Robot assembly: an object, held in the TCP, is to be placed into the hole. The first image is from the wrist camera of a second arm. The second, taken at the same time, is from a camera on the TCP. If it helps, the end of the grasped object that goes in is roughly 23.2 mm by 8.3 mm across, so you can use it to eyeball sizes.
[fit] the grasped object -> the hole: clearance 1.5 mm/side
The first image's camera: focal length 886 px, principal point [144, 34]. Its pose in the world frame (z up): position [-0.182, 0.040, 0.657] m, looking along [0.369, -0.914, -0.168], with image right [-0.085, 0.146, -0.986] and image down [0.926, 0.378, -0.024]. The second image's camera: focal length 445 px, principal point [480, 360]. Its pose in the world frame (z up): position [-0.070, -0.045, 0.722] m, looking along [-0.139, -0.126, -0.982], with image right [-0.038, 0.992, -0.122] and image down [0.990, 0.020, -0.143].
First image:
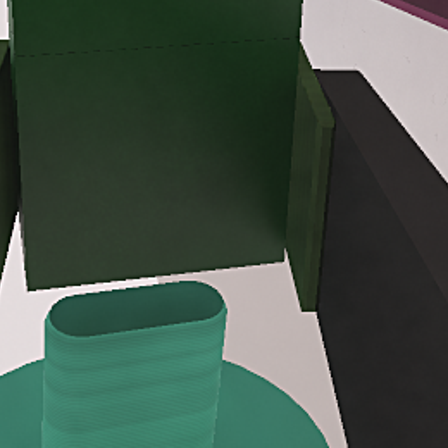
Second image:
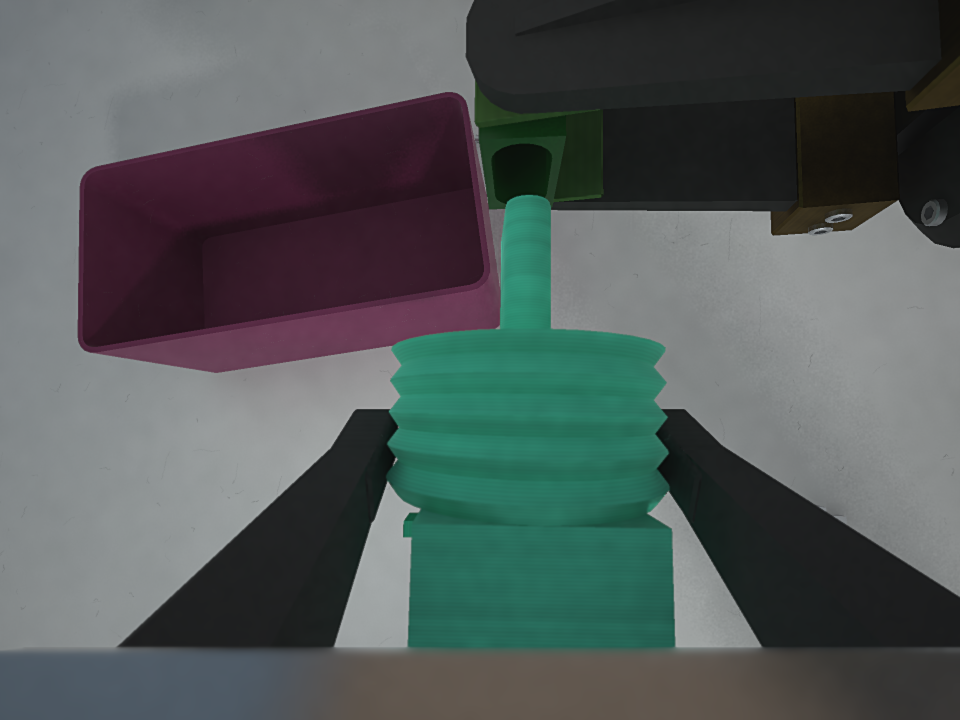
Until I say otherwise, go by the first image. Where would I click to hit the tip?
[137, 307]
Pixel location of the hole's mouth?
[146, 239]
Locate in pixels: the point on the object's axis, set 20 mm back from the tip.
[130, 432]
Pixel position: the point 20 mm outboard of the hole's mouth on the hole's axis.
[145, 372]
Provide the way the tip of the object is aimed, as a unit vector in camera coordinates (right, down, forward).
[0.05, -0.93, -0.36]
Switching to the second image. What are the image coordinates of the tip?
[524, 221]
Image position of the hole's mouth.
[521, 178]
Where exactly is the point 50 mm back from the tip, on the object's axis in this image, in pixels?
[521, 479]
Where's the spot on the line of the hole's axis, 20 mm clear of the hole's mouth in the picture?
[521, 276]
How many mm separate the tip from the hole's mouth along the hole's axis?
9.3 mm
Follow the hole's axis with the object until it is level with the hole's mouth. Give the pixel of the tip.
[523, 176]
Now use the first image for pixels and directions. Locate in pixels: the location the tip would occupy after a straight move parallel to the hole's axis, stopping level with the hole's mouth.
[138, 243]
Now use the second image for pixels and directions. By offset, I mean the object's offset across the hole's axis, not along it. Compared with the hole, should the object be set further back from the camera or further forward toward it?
Further back
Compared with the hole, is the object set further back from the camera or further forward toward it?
Further forward
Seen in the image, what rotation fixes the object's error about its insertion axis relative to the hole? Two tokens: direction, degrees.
anticlockwise 5
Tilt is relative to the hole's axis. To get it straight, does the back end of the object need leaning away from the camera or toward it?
Away from the camera
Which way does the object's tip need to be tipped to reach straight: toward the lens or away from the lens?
Toward the lens, by 3°.
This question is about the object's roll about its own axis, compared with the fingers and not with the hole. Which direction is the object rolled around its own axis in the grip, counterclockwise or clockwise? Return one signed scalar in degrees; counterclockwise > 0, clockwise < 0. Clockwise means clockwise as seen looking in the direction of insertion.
0
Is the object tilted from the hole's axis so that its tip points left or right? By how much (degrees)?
Right, 1°
